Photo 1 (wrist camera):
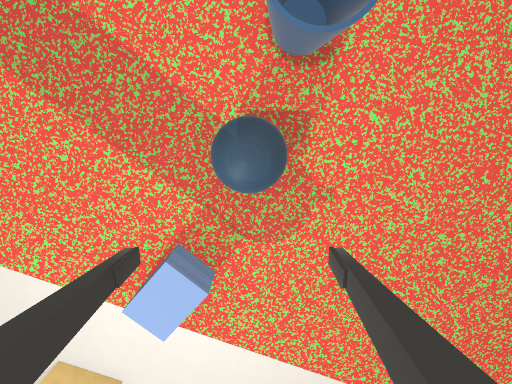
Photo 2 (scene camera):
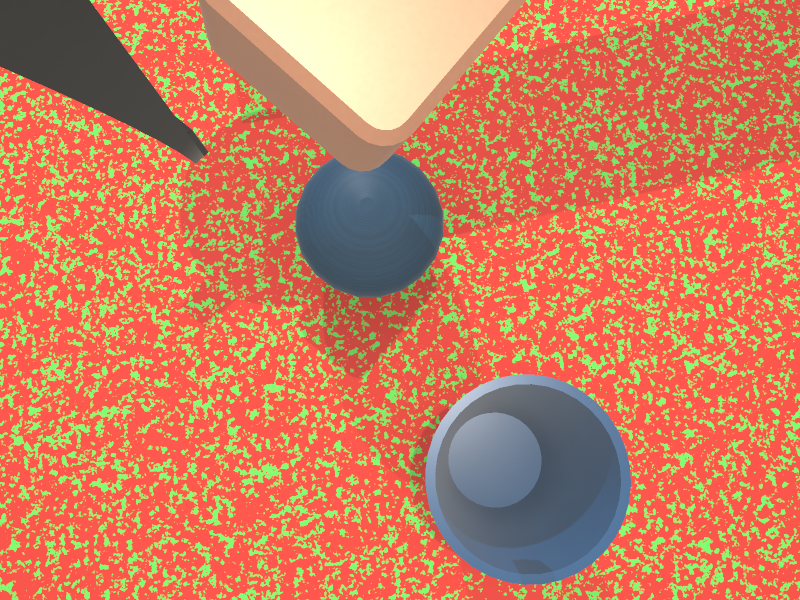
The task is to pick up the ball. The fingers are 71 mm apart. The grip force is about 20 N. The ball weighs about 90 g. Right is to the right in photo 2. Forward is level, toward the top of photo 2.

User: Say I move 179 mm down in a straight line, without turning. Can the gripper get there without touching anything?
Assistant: No.
